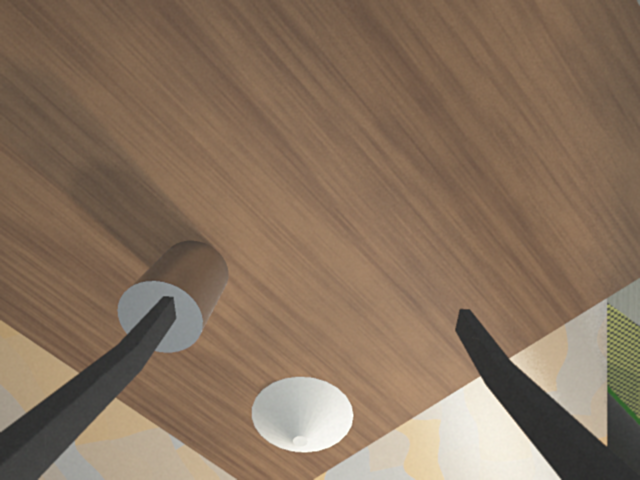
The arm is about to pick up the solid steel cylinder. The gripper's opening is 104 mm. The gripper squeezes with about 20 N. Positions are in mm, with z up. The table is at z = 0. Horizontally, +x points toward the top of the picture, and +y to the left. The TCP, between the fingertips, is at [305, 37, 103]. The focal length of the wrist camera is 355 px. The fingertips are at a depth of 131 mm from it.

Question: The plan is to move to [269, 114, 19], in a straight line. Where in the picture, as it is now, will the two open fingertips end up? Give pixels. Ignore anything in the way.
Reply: [113, 281] and [278, 288]

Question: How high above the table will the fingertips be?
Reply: 19 mm

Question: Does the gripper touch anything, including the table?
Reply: Yes.

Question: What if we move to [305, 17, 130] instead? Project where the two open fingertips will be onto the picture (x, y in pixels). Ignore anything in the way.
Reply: [206, 358] and [553, 372]

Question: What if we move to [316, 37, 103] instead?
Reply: [170, 282] and [461, 295]

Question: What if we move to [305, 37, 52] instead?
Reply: [215, 251] and [422, 260]

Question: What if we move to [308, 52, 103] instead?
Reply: [131, 300] and [415, 312]

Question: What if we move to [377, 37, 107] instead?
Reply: [130, 96] and [498, 112]

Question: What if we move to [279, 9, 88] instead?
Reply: [261, 339] and [500, 349]

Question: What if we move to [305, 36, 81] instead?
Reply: [198, 278] and [441, 289]

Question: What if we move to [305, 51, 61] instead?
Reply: [179, 259] and [396, 268]
